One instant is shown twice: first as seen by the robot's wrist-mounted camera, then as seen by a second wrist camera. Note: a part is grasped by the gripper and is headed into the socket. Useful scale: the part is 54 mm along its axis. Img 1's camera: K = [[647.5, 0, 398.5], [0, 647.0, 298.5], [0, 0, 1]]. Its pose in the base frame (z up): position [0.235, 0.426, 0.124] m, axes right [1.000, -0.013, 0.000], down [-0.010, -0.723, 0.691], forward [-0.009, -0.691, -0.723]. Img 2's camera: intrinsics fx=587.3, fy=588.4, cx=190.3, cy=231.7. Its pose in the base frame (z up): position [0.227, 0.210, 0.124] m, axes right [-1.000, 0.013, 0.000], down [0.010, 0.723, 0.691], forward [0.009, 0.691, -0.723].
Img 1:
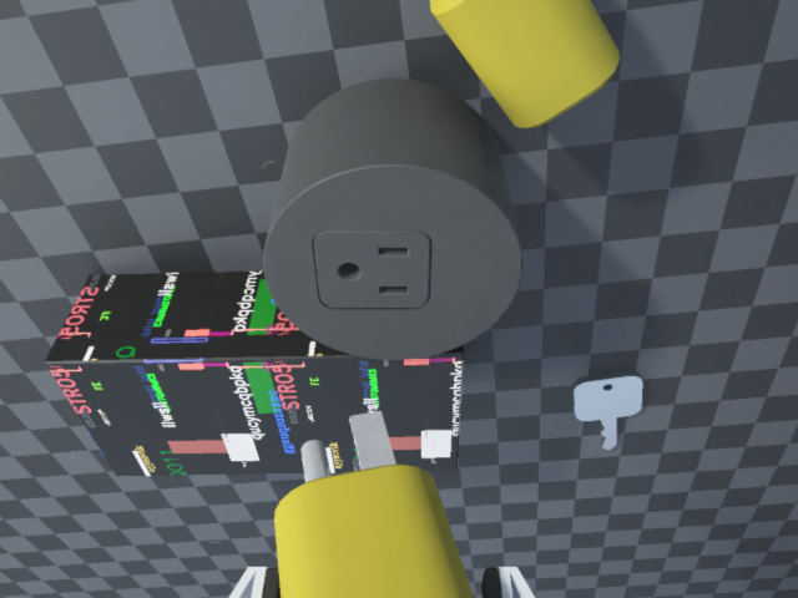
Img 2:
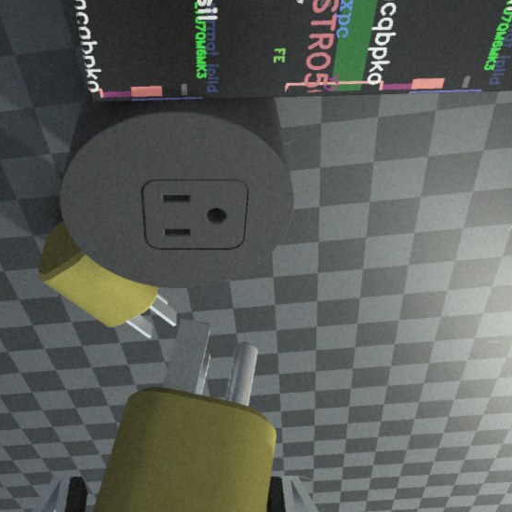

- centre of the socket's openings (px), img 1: (373, 272)
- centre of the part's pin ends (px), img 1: (341, 441)
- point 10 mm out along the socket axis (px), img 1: (371, 299)
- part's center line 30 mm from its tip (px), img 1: (369, 576)
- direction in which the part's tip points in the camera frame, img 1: [-0.22, -0.58, 0.79]
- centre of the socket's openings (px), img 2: (194, 216)
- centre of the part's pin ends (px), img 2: (219, 341)
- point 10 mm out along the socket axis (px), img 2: (194, 241)
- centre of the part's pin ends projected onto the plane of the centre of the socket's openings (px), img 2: (213, 201)
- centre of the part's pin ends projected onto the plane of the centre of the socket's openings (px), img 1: (353, 287)

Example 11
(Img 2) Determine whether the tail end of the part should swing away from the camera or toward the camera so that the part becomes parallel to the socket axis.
toward

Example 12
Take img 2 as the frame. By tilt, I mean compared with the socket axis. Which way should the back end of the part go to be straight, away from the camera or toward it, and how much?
Toward the camera, 7 degrees.

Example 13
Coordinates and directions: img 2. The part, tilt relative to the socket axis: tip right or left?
right

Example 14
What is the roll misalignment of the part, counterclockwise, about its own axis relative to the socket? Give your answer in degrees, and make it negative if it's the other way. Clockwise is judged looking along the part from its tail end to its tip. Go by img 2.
0

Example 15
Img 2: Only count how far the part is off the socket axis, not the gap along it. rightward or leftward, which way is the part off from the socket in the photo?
rightward

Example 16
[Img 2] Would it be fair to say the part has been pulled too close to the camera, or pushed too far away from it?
pulled

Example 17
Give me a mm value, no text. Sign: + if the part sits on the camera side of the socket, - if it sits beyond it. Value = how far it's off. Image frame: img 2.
5

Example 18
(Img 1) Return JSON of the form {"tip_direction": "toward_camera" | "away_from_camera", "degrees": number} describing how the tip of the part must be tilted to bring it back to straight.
{"tip_direction": "toward_camera", "degrees": 8}

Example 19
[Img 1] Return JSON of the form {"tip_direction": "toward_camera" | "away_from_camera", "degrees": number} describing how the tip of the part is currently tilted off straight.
{"tip_direction": "away_from_camera", "degrees": 8}
